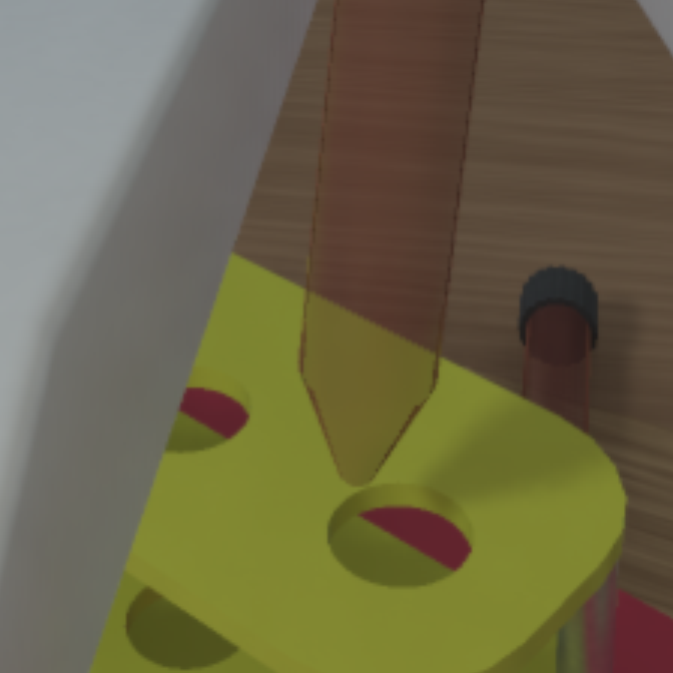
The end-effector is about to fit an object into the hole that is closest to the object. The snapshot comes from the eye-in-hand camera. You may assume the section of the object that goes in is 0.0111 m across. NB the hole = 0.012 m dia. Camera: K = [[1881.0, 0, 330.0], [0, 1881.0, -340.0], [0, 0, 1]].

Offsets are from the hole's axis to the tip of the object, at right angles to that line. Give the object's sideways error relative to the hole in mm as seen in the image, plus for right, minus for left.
-3.6 mm
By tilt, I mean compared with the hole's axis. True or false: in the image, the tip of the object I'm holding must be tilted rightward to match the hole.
True
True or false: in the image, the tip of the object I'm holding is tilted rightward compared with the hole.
False
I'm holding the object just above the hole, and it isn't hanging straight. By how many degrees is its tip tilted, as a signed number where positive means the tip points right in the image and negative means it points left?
-5°
